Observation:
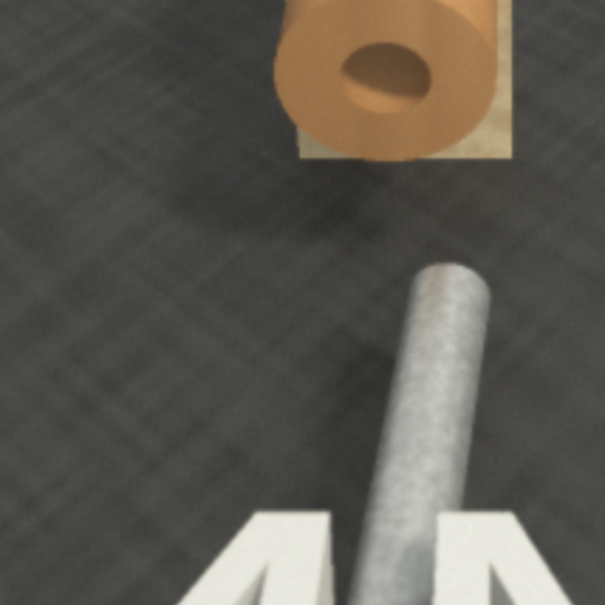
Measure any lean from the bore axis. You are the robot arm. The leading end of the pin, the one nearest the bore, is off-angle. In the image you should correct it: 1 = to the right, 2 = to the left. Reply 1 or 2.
2
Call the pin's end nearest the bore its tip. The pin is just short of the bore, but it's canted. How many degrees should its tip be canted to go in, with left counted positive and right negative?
+6°
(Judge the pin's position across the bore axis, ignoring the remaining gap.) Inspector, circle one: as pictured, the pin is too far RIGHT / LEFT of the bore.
Right
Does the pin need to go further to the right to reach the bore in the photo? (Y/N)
N
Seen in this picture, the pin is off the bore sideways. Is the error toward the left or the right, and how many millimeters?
Toward the right, 7.0 mm
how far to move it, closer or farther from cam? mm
closer, 12.1 mm
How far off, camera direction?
12.1 mm too far from the camera.
